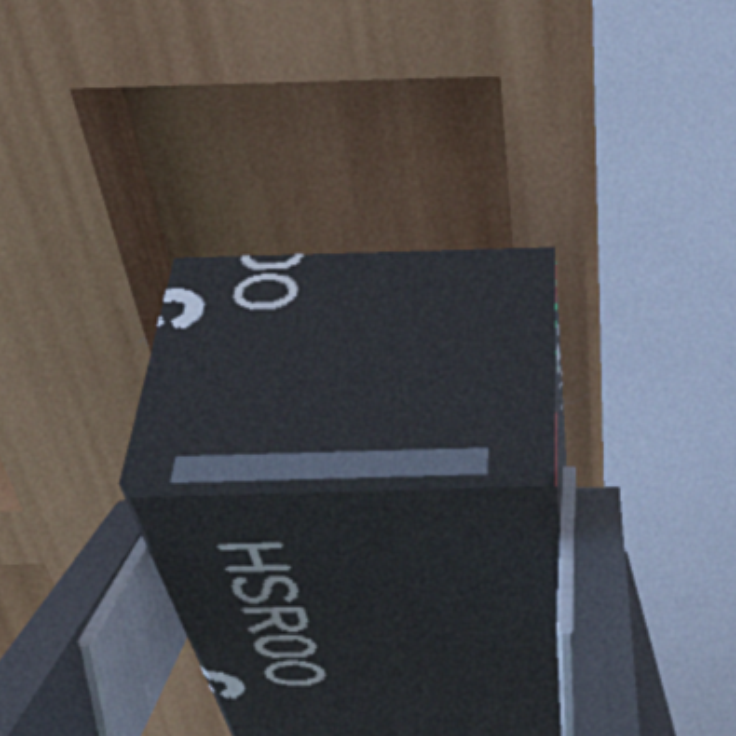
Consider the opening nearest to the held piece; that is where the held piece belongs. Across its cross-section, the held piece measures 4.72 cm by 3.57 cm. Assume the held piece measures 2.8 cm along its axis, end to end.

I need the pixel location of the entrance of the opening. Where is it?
(325, 300)
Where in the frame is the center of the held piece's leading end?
(396, 410)
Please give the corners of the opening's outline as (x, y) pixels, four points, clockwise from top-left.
(69, 88), (500, 75), (529, 468), (188, 477)
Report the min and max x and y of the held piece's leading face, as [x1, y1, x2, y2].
[186, 247, 563, 539]
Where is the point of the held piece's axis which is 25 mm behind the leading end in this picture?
(378, 608)
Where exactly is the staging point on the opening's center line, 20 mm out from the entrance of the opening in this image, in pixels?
(301, 422)
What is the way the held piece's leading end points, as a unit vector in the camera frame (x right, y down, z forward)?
[-0.02, -0.77, 0.64]
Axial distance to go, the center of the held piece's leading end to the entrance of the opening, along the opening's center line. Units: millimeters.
13 mm
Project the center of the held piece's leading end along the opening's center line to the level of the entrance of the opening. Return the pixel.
(406, 334)
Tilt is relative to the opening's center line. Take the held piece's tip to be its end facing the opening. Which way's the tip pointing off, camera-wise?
Toward the camera.
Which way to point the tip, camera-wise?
Away from the camera.
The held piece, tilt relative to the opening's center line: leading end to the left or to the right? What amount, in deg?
Left, 1.9°
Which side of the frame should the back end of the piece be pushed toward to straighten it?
Left
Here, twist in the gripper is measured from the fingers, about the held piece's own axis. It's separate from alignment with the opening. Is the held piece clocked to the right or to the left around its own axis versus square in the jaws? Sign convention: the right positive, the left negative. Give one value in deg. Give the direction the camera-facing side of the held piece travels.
0.0
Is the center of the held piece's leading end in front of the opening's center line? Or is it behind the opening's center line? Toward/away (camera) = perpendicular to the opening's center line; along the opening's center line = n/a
Behind
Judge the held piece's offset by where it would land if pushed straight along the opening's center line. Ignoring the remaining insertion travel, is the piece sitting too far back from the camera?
Yes.
